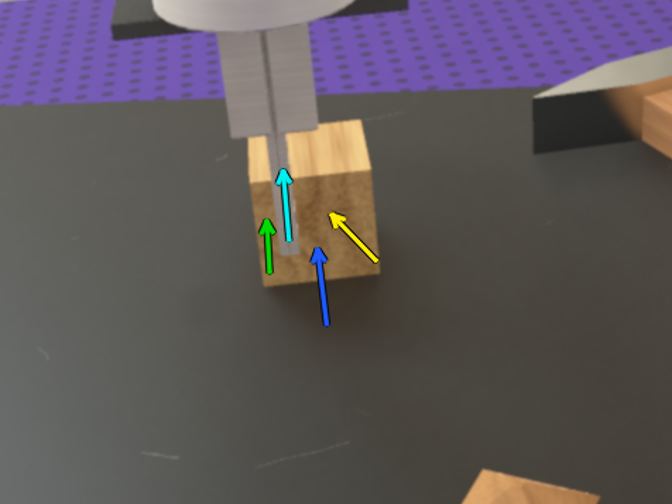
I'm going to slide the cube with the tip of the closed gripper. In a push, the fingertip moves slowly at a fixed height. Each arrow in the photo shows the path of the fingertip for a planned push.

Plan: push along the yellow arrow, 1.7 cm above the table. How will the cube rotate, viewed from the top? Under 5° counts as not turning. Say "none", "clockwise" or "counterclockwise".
counterclockwise
